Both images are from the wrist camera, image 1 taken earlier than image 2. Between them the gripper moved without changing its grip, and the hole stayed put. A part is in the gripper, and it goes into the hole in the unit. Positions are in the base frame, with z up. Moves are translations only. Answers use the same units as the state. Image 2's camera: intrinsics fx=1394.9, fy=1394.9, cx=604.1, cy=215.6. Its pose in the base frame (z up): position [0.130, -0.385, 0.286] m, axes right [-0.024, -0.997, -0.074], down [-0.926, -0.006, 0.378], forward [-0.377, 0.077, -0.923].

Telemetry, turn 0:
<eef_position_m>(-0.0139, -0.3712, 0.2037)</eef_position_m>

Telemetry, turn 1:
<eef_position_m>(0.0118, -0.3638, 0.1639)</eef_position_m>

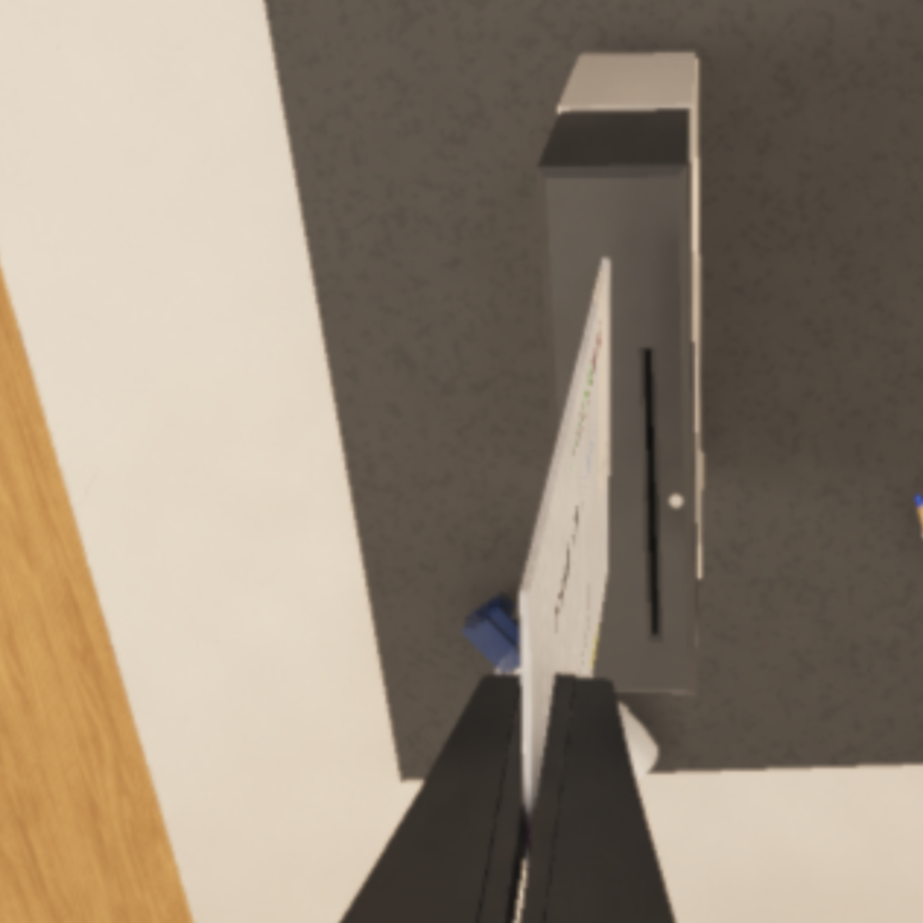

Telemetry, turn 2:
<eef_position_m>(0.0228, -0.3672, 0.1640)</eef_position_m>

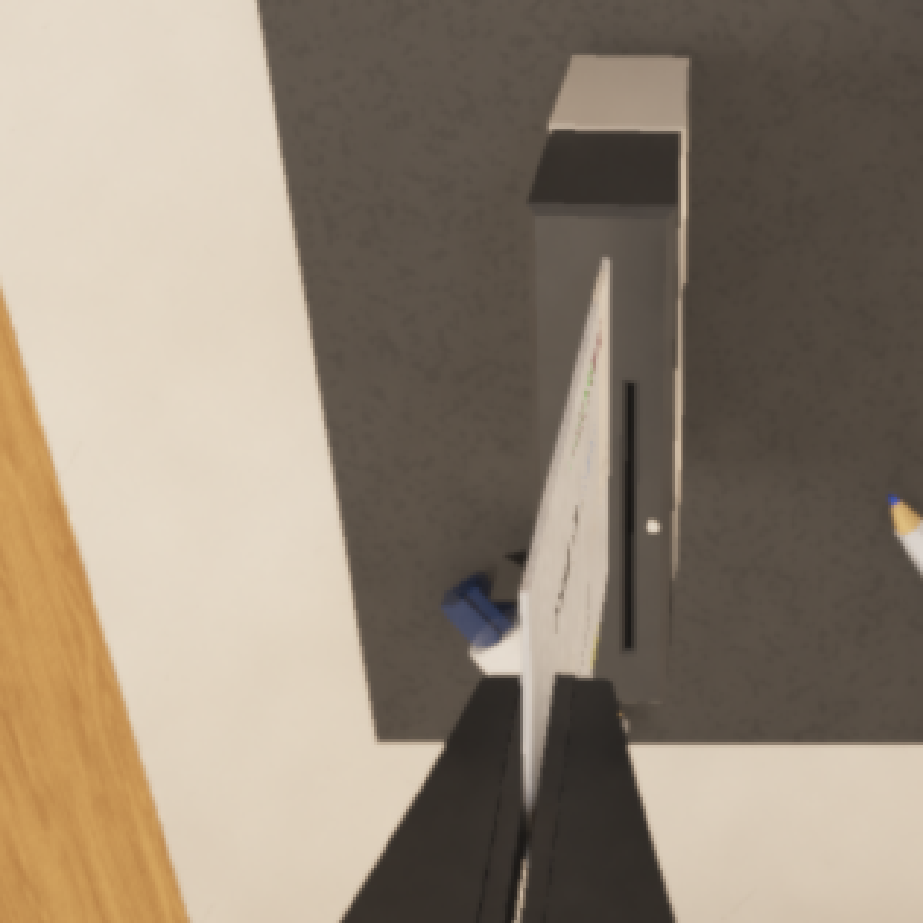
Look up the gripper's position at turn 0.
(-0.0139, -0.3712, 0.2037)
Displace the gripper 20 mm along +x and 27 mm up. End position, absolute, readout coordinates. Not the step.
(0.0428, -0.3672, 0.1910)
